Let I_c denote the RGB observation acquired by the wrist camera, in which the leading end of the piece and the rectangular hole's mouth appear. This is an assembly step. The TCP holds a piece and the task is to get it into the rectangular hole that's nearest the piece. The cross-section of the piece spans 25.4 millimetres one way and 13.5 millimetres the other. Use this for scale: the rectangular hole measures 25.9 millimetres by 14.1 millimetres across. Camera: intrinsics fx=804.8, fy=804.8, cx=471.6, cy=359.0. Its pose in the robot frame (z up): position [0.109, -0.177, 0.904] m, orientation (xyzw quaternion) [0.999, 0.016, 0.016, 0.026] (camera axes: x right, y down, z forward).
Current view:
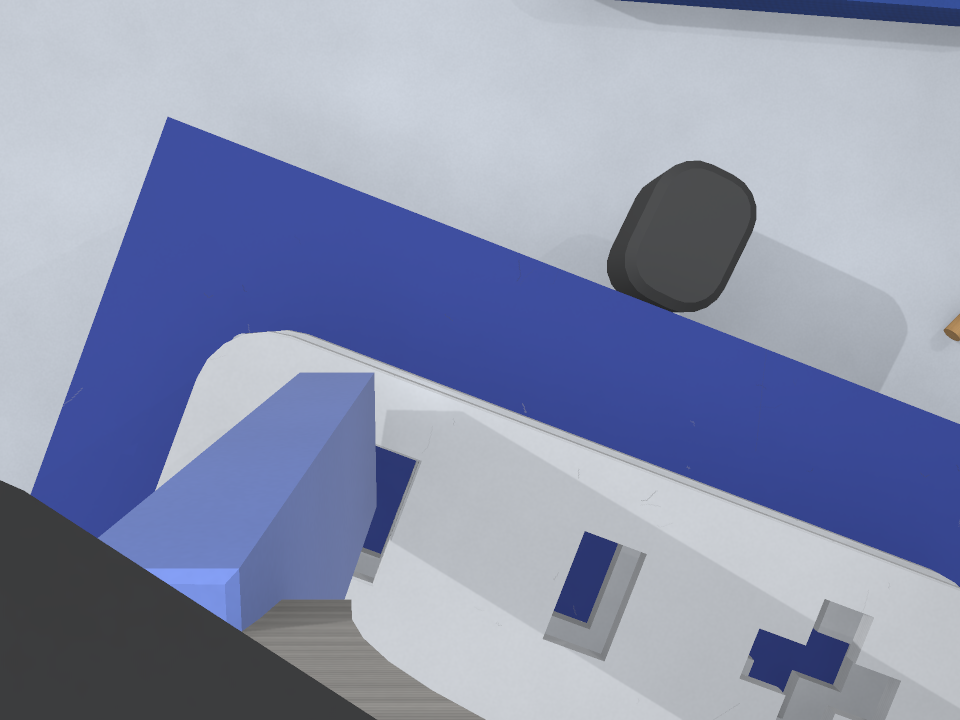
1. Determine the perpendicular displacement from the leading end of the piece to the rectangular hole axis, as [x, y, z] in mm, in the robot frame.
[3.7, -15.4, 0.0]
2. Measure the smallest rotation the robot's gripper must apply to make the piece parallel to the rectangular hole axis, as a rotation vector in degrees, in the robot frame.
[-6, 2, 0]
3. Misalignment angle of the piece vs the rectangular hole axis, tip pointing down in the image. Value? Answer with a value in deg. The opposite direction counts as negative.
-6
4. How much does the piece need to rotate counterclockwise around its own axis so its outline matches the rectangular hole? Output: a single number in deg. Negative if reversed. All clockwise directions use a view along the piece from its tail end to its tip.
-21
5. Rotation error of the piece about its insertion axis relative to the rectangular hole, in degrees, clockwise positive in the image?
-21
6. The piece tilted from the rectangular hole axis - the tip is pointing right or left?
Right
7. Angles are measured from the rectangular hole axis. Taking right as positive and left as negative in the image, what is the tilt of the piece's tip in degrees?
2°
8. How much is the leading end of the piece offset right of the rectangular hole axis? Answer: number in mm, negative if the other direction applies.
-3.2
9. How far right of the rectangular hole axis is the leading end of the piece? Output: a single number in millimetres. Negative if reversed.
-3.2
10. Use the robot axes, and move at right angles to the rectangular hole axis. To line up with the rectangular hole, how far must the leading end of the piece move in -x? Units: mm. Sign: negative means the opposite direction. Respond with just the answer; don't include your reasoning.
-3.7
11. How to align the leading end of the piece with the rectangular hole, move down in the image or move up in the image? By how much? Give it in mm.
Down, 15.5 mm
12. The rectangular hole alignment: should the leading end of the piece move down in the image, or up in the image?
Down
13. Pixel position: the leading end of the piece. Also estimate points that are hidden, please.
x=339, y=439
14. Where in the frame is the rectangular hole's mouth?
x=362, y=511
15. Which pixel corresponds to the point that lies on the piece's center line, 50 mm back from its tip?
x=274, y=541
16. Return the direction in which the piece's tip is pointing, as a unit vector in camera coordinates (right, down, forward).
[0.00, -0.16, 0.99]
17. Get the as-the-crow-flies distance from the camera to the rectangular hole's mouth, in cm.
16.2 cm
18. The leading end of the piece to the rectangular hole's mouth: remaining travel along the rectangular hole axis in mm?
Hard to tell from nearly end-on: roughly 0 to 11 mm. A side view would settle it.
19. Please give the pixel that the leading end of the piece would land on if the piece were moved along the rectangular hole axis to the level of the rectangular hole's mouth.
x=345, y=432
